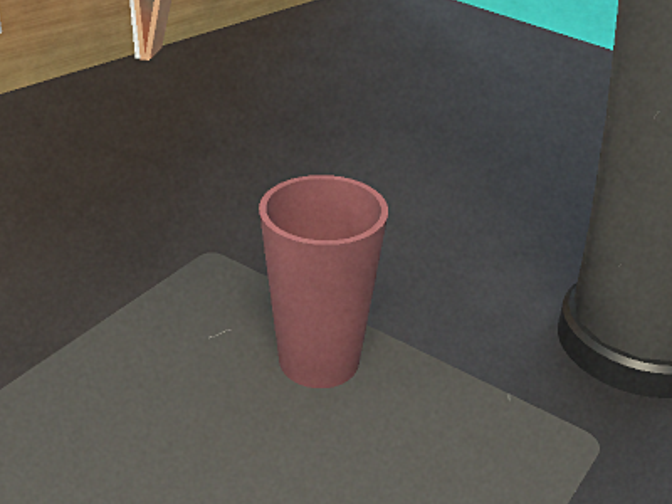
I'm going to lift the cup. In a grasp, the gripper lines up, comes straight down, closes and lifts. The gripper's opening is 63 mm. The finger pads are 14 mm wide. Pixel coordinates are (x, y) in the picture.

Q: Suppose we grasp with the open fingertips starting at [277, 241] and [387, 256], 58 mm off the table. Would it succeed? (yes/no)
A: no
